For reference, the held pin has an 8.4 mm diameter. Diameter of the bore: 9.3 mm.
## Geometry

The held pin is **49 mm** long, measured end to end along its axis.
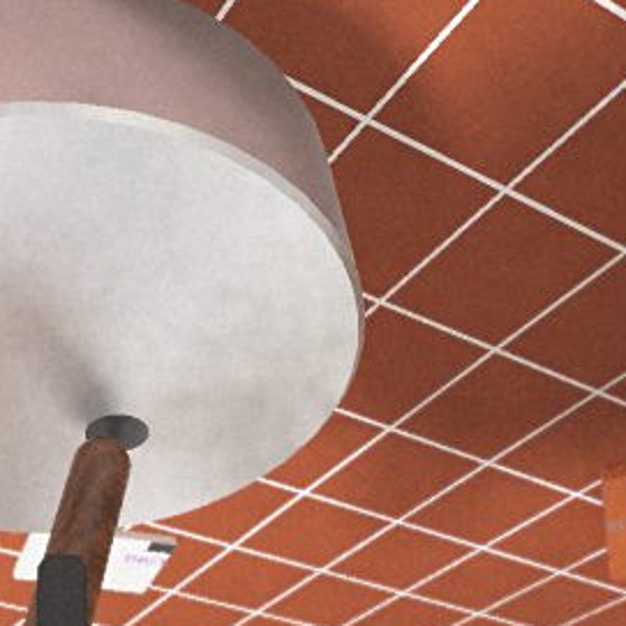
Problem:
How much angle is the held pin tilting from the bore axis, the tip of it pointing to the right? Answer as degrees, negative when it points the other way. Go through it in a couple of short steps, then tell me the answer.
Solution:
Tip at (107, 444)
10 mm back along its center line: (92, 499)
If it were straight, that would be at (109, 503)
The difference has a component of 17.2 px to the left
At about 7.31 px/mm, that's 17.2 / 7.31 = 2.4 mm
Its back end leans asin(2.4 / 10) = 14° that way, so its tip points to the right
=> 14
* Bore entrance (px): (116, 433)
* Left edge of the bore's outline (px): (84, 434)
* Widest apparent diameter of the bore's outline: 64 px
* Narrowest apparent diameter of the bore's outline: 37 px
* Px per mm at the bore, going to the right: 6.9
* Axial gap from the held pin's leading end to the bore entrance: 1.8 mm
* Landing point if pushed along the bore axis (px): (107, 434)
